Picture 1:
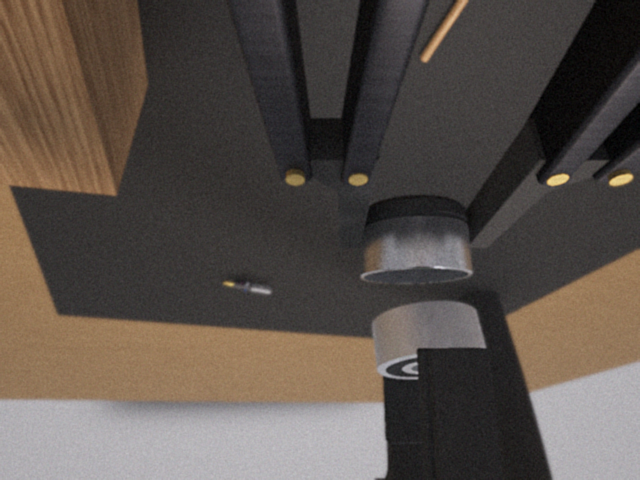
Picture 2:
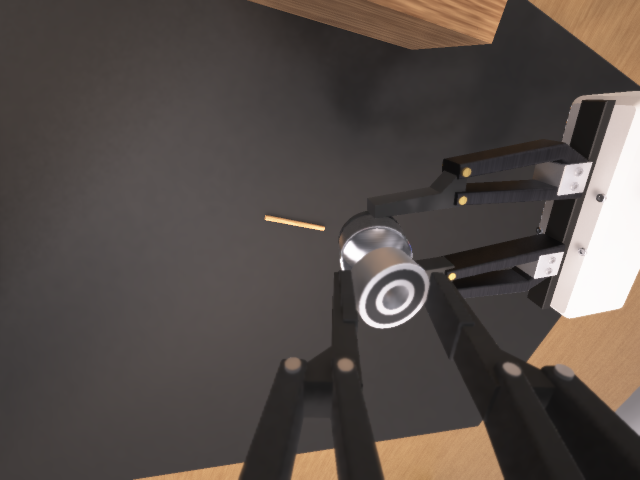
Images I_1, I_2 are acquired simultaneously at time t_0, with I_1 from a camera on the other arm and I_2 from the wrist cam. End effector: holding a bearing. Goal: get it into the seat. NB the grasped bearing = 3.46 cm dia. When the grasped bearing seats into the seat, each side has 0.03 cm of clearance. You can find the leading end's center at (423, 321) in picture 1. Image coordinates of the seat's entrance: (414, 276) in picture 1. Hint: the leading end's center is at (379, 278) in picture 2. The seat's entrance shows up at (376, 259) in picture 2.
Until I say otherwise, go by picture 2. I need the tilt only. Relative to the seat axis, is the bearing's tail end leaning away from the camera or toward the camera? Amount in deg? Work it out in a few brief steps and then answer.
Leading end at (379, 278)
10 mm back along its center line: (389, 290)
If it were straight, that would be at (383, 291)
The difference has a component of 2.1 px away from the camera
At about 1.8 px/mm, that's 2.1 / 1.8 = 1.2 mm
Its tail end leans asin(1.2 / 10) = 7° that way, so its leading end points toward the camera
Answer: Away, 7°
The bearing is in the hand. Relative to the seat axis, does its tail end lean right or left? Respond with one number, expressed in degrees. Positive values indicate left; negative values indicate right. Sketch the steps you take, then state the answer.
Leading end at (379, 278)
10 mm back along its center line: (389, 290)
If it were straight, that would be at (383, 291)
The difference has a component of 6.4 px right
At about 2.23 px/mm, that's 6.4 / 2.23 = 2.9 mm
Its tail end leans asin(2.9 / 10) = 17° that way, so its leading end points left
Answer: -17
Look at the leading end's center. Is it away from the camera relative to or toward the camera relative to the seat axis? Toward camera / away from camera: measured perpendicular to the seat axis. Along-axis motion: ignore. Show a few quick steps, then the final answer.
Picture 2: leading end at (379, 278), seat at (376, 259)
Picture 1: leading end at (423, 321), seat at (414, 276)
Let g be the gap along the axis, d the offset away from picture 2's camera, and s the offset to the right in picture 2
s ≈ -0.9 mm
In picture 2 it looks 9.4 mm out along the axis: 0.52 g + 0.86 d = 9.4
In picture 1 it looks 14.9 mm out along the axis: 0.99 g - 0.14 s = 14.9
Solving: g = 14.9 mm, d = 1.9 mm
Answer: Away
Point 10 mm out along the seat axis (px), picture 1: (416, 306)
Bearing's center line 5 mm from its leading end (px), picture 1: (425, 335)
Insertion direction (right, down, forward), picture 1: [0.00, -0.97, 0.24]
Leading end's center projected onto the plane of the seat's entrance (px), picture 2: (375, 263)
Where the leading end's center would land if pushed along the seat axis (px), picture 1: (420, 277)
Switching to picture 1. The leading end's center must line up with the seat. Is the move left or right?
Left
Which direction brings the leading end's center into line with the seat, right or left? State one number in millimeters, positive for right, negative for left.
-2.0
